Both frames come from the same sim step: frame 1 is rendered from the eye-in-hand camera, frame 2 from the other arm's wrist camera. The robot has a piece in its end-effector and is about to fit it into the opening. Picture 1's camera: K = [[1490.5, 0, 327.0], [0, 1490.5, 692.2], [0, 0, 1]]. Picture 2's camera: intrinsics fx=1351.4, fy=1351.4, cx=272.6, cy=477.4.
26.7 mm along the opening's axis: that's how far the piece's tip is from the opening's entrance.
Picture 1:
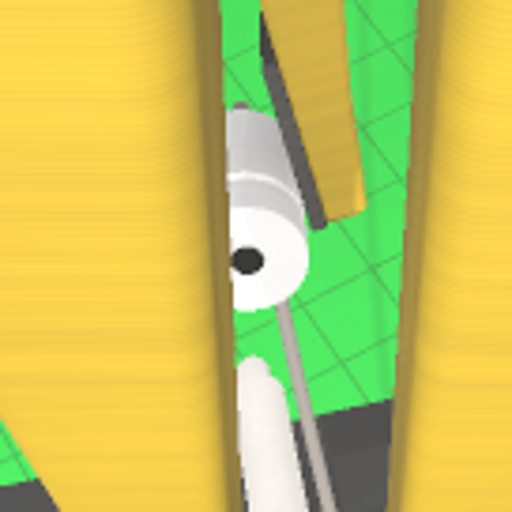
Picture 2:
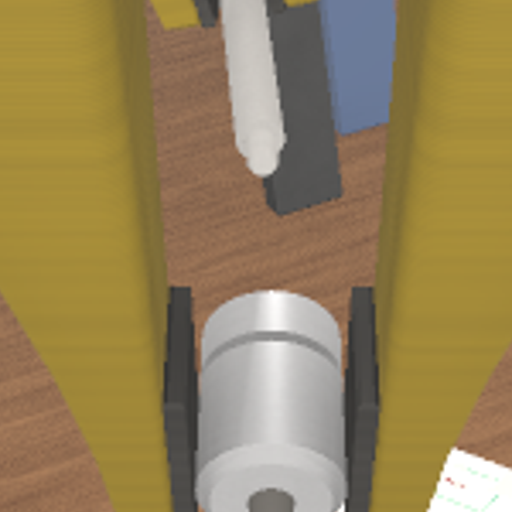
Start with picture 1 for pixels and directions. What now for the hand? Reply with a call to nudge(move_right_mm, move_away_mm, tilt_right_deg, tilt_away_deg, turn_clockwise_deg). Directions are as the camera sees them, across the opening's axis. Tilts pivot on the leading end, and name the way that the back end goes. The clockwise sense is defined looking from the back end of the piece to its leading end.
nudge(0.2, 4.6, -5, 1, 0)
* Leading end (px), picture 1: (252, 367)
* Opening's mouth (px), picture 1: (247, 260)
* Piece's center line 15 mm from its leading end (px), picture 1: (267, 452)
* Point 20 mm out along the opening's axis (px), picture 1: (253, 360)
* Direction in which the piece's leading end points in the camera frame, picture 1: [-0.15, -0.78, 0.61]
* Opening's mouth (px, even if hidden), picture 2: (271, 341)
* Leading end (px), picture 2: (263, 165)
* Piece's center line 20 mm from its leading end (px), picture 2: (251, 72)
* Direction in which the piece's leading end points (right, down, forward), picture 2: [0.09, 0.78, -0.62]
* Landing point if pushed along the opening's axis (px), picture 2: (262, 313)
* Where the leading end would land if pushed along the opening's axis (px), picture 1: (244, 231)
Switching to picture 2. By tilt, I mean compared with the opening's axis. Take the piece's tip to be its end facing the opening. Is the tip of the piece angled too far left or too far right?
Too far right
